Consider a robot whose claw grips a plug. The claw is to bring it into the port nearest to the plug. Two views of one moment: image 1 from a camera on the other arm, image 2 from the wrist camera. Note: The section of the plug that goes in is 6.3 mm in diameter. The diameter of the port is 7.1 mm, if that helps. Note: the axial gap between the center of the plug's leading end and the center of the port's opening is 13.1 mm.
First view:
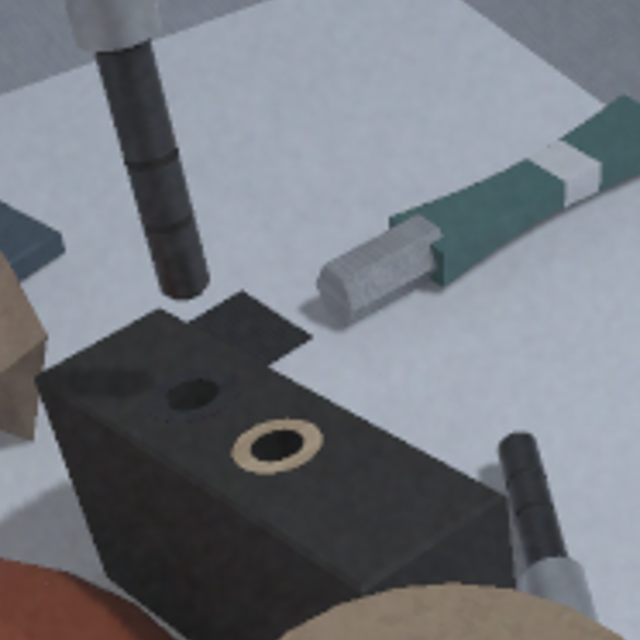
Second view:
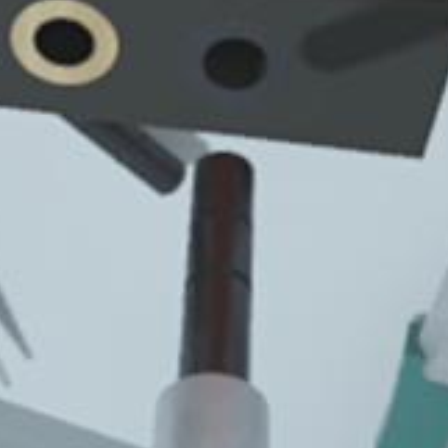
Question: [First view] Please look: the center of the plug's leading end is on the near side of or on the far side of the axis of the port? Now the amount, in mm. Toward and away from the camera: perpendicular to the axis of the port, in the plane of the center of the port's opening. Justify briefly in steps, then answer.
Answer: The first view: tip at (187, 291), port at (192, 395)
The second view: tip at (224, 167), port at (235, 64)
Let g be the gap along the axis, d the offset away from the first view's camera, and s the offset to the right in the first view
s ≈ 2.8 mm
In the first view it looks 11.8 mm out along the axis: 0.86 g + 0.5 d = 11.8
In the second view it looks -0.7 mm across the axis (right is positive): 0.83 d - 0.55 s = -0.7
Solving: g = 13.1 mm, d = 1.0 mm
=> Far side, 1.0 mm
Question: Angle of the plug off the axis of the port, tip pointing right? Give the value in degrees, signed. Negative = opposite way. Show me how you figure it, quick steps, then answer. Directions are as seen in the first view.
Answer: Tip at (187, 291)
30 mm back along its center line: (118, 32)
If it were straight, that would be at (118, 32)
The difference has a component of 0.0 px right
At about 9.3 px/mm, that's 0.0 / 9.3 = 0.0 mm
Its back end leans asin(0.0 / 30) = 0° that way
=> 0
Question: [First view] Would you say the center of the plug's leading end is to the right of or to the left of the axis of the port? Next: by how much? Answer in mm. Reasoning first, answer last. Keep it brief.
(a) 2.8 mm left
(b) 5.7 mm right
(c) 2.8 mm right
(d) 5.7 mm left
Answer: Tip at (187, 291), port at (192, 395)
Gap along the axis ≈ 13.1 mm
Pushed straight in, it lands at (212, 385)
Its miss has a component of 21.7 px right
Scale that way ≈ 7.75 px/mm
Offset = 21.7 / 7.75 = 2.8 mm
=> c
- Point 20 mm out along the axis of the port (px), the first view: (151, 247)
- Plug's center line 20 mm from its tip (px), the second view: (216, 318)
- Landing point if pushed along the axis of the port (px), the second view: (228, 85)
